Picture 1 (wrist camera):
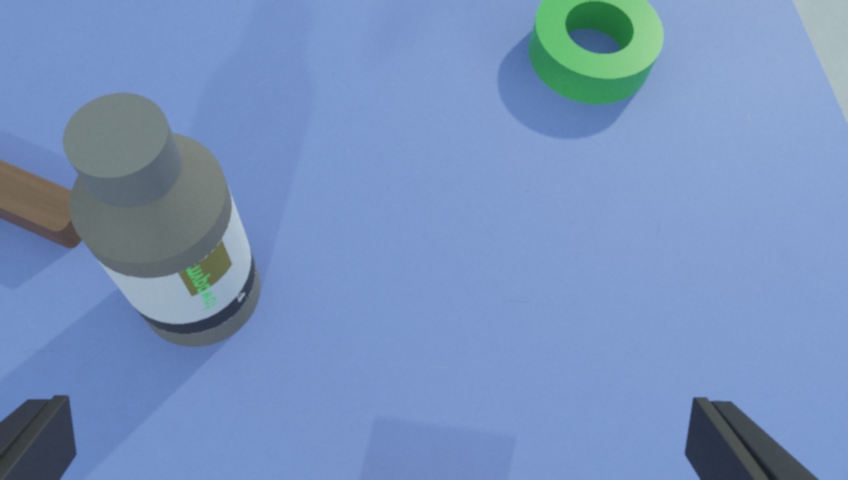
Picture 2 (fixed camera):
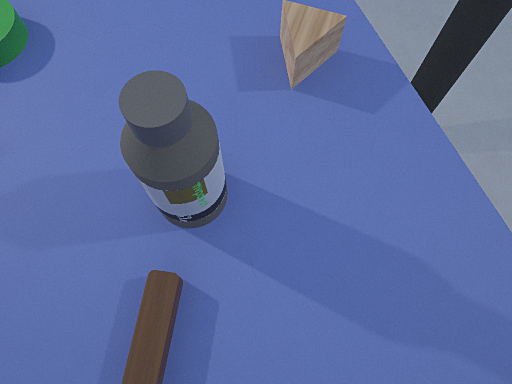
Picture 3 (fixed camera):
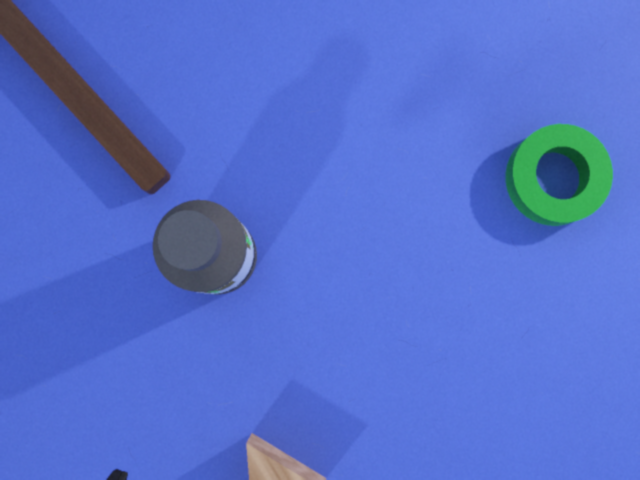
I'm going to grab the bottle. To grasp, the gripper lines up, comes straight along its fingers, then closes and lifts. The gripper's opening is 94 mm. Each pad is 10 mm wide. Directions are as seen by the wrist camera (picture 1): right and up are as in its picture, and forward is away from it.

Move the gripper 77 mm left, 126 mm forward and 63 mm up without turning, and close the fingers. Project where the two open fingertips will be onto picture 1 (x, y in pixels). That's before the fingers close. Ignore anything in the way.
(10, 128) and (310, 133)

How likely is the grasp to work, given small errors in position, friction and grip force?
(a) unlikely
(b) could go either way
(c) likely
c
